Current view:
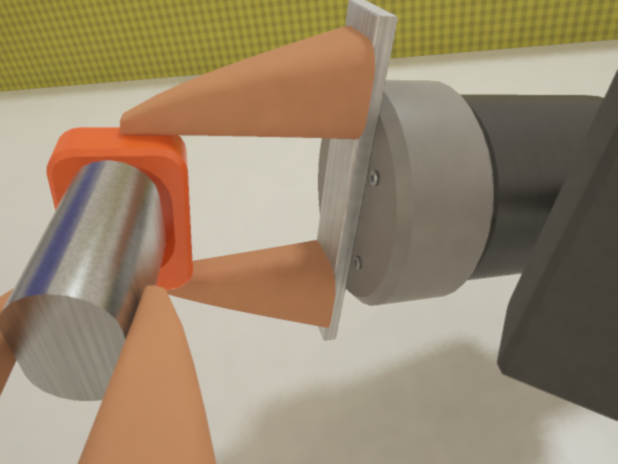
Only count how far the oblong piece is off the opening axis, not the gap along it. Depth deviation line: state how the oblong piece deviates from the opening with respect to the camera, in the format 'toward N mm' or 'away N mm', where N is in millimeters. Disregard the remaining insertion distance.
toward 8.1 mm
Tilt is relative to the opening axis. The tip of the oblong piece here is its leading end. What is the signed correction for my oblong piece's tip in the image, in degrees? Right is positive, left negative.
-7°
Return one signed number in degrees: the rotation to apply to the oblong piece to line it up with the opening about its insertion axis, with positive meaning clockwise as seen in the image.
3
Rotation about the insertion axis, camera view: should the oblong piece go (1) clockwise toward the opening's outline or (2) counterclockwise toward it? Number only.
1
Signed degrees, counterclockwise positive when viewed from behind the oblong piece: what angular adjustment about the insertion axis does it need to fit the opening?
-3
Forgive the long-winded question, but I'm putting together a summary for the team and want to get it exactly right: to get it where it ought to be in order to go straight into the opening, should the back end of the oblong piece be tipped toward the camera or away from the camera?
Toward
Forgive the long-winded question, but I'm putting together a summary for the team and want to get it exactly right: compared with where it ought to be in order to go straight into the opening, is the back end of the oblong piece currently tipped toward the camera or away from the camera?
Away
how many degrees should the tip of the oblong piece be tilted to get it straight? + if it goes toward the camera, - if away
-7°
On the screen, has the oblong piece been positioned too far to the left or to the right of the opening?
It has been positioned too far to the left.
